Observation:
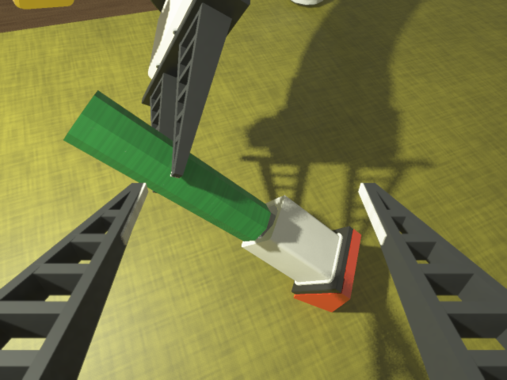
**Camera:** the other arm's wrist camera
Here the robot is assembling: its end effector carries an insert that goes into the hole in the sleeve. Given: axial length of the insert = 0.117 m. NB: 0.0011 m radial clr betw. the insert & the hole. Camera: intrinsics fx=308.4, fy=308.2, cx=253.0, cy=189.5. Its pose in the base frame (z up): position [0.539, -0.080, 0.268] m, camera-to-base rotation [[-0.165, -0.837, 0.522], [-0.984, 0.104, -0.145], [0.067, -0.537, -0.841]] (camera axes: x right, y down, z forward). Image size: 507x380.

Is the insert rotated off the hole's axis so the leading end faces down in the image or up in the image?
up
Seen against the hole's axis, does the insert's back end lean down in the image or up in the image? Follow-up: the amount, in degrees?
2° down
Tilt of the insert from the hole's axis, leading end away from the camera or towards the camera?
away
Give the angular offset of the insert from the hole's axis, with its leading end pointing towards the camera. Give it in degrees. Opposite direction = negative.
-10
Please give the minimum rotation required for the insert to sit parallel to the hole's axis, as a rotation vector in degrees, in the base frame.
[-5, 7, -6]
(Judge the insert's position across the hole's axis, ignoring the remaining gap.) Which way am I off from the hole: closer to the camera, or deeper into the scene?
Closer to the camera.
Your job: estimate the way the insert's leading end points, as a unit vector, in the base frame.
[-0.27, -0.72, -0.64]
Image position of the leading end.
(255, 222)
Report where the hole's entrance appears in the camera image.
(262, 221)
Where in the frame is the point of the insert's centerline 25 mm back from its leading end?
(226, 205)
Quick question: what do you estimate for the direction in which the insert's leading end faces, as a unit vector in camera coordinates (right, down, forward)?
[0.71, 0.49, 0.50]
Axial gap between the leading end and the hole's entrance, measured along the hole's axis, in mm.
13.5 mm
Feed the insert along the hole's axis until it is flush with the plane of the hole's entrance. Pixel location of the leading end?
(270, 232)
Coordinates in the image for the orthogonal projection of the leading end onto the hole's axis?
(249, 211)
